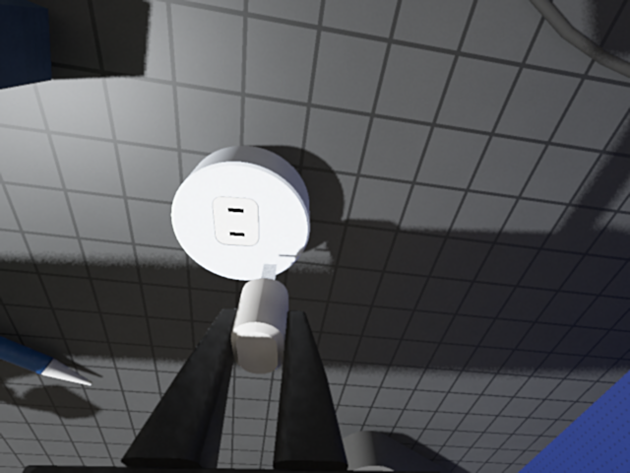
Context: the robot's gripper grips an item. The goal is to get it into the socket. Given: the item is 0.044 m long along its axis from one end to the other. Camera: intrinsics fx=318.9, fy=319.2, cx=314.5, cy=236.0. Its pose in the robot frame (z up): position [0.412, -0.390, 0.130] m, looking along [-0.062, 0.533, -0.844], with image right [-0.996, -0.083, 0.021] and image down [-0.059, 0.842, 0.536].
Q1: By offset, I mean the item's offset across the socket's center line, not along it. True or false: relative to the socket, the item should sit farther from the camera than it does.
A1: False

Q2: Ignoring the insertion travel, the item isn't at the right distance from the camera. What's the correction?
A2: Bring it closer to the camera.

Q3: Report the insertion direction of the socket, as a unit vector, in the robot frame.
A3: [0.00, 0.00, -1.00]

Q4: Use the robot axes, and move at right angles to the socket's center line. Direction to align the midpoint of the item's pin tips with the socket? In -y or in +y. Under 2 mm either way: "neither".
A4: -y

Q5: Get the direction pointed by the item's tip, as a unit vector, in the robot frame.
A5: [-0.02, -0.04, -1.00]

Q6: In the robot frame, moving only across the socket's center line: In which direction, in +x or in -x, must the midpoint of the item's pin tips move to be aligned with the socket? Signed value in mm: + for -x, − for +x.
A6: -17

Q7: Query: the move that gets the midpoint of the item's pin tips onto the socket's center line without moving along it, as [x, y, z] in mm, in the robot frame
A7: [16.7, -23.9, 0.0]

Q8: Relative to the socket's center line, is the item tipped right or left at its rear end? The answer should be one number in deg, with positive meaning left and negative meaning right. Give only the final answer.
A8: 0.4

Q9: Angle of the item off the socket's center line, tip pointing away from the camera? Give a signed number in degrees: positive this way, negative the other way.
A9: -2.5

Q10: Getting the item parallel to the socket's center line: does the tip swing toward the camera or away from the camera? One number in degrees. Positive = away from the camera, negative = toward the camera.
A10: 2.5

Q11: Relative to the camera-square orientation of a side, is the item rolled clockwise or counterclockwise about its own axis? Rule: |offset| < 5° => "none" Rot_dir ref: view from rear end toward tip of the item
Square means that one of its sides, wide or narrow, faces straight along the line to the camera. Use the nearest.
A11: counterclockwise

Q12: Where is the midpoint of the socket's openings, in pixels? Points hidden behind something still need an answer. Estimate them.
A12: (236, 222)

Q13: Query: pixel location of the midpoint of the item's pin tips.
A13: (270, 274)

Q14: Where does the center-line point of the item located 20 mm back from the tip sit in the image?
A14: (265, 305)

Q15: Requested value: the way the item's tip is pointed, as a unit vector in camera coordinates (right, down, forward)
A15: [0.00, -0.57, 0.82]

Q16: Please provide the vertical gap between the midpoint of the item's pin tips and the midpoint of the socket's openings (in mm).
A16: 7 mm

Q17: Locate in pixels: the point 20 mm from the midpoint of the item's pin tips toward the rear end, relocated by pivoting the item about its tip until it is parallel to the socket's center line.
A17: (266, 304)
